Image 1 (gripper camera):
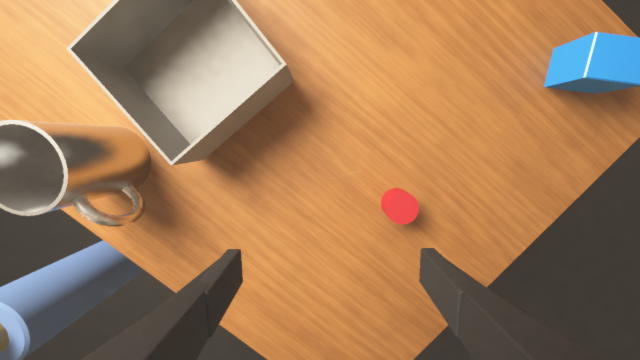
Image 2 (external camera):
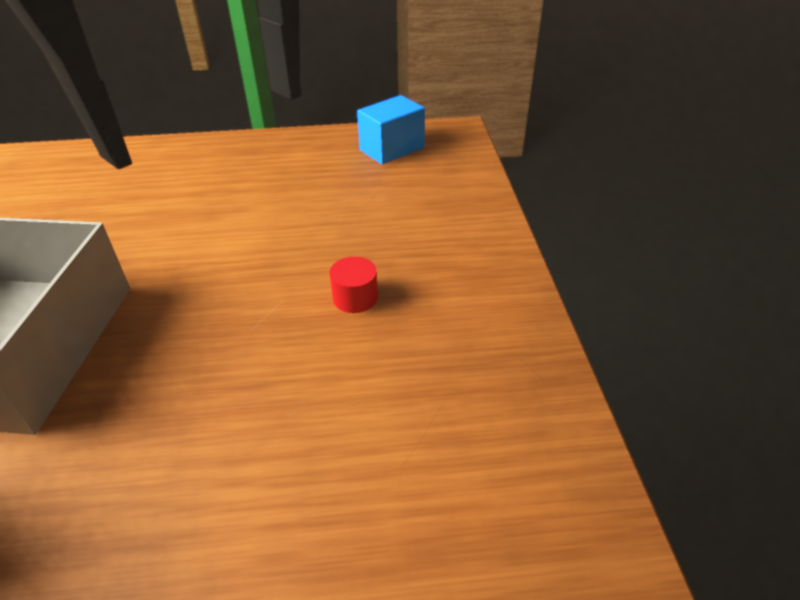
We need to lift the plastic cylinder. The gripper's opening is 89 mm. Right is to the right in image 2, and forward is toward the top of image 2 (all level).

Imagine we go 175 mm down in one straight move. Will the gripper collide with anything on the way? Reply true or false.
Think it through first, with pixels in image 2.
Path of the gripper's tip: [208, 123] to [267, 361]
Height above the table: 162 mm to -13 mm
After 163 mm, a finger hits the table at [329, 315].
Answer: true
